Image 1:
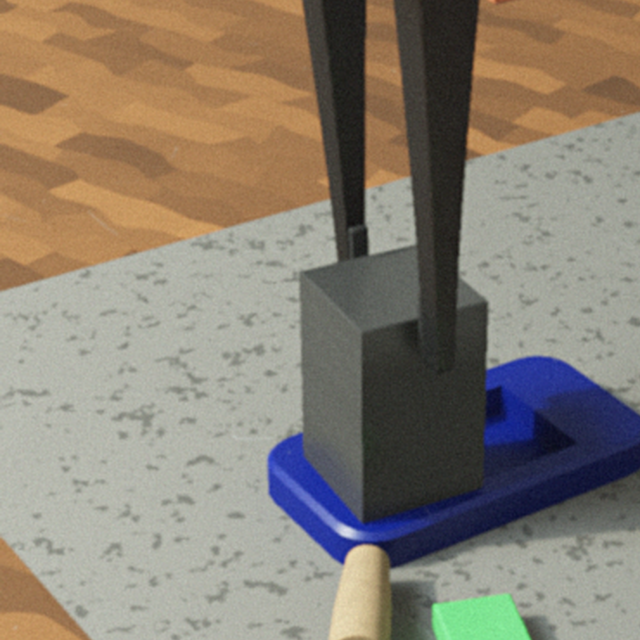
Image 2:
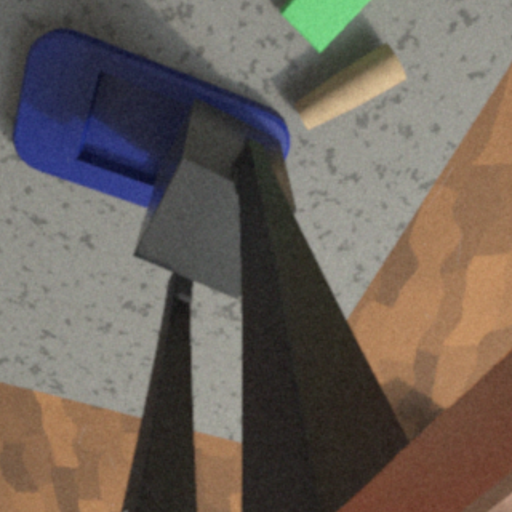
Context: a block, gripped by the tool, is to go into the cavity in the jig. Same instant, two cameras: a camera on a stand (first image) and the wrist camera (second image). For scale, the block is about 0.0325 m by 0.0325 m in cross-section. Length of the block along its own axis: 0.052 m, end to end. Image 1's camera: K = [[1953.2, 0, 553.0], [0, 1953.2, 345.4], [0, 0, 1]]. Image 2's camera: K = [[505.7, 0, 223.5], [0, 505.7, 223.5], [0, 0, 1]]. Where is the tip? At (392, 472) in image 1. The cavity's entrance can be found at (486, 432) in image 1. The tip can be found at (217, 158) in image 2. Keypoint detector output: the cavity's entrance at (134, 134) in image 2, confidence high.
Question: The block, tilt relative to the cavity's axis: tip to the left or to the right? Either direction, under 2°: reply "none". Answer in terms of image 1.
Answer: none
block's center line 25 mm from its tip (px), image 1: (392, 385)
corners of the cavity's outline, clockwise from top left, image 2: (99, 70), (196, 107), (165, 191), (75, 159)
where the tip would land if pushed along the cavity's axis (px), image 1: (392, 473)
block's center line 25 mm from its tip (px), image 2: (215, 189)
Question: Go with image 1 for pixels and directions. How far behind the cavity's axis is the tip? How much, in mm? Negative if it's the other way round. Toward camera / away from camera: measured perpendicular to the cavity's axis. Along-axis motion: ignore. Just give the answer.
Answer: -18.9
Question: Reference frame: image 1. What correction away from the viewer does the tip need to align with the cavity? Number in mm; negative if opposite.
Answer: 18.9
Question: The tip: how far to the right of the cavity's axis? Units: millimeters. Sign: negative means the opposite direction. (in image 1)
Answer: -23.1
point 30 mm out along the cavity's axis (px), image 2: (117, 169)
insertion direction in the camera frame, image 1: [-0.05, 0.86, 0.50]
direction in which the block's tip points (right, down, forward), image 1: [-0.05, 0.86, 0.50]
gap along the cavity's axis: 0.1 mm
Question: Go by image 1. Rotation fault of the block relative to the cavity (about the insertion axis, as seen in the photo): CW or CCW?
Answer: CW
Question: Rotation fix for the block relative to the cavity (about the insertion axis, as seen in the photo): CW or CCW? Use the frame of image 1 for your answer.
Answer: CCW
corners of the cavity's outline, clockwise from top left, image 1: (394, 422), (501, 385), (578, 443), (469, 484)
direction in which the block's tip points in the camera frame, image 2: [0.01, -0.50, 0.87]
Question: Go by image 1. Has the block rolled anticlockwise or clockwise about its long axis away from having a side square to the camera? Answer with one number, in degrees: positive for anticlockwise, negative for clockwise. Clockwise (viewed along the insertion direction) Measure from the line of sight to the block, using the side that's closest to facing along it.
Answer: 27
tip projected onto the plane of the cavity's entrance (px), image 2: (217, 158)
